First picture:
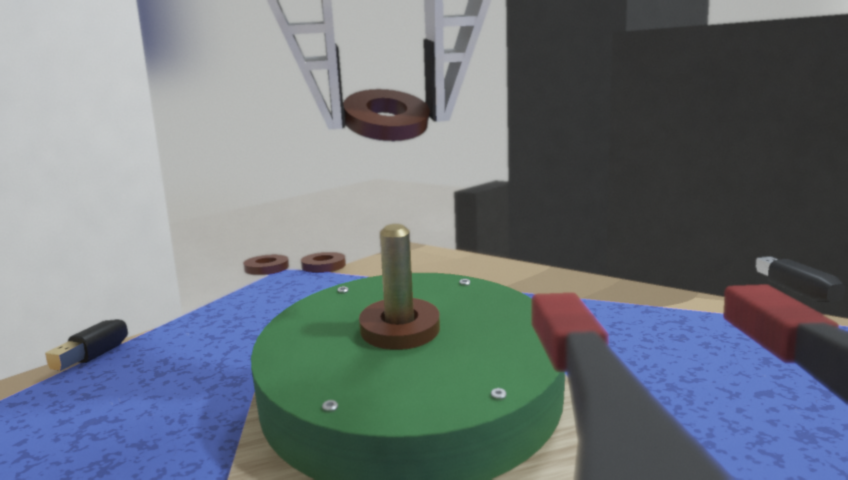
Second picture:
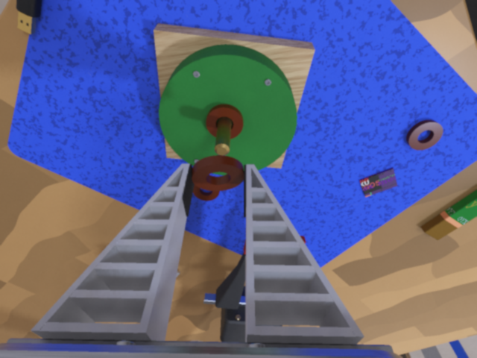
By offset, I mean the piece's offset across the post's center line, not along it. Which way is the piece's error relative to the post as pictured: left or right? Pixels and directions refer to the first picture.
Left
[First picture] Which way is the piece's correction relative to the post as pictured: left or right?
Right
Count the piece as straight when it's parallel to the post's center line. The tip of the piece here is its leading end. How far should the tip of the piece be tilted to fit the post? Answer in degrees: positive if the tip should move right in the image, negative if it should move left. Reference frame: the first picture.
+7°
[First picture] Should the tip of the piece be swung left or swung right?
It should be swung right.
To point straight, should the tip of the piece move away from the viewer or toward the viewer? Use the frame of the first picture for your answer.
toward
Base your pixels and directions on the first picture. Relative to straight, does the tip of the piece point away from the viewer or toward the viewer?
away
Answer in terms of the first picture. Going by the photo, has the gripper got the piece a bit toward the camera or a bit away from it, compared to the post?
A bit away from the camera, 12.0 mm.
